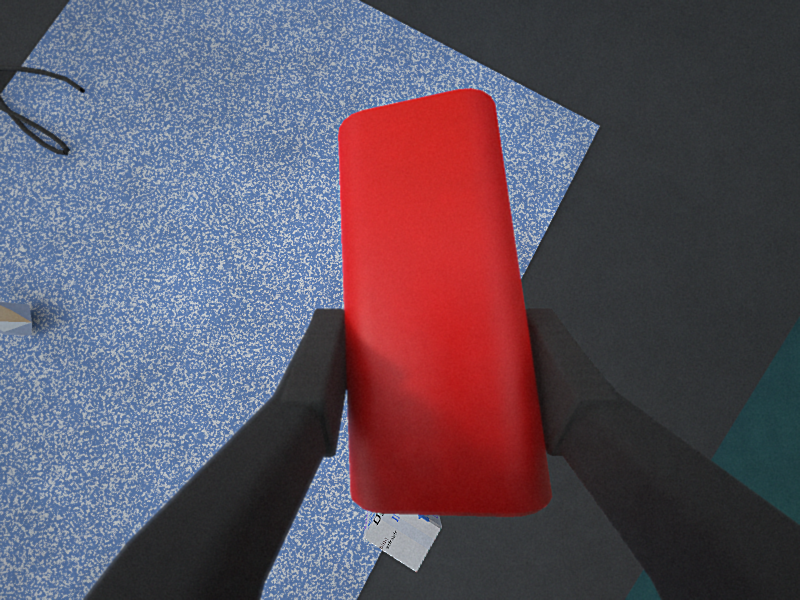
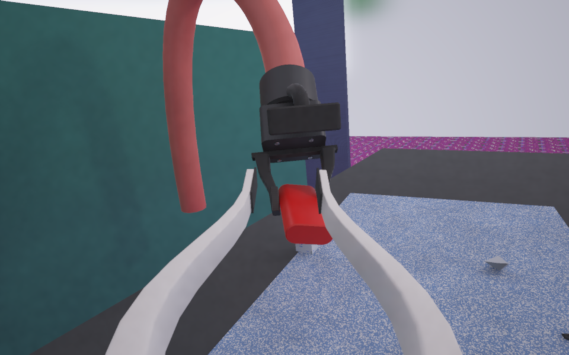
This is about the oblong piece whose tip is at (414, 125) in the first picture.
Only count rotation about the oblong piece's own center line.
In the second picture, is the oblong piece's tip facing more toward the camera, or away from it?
Toward
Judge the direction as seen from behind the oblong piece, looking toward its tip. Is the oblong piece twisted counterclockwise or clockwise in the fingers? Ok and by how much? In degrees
Counterclockwise, 12 deg
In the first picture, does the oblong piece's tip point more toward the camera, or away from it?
Away
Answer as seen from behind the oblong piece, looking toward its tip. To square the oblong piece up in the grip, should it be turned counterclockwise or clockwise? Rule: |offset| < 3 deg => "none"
Clockwise
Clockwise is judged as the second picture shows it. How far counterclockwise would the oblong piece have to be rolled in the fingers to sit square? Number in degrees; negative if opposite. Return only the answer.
12
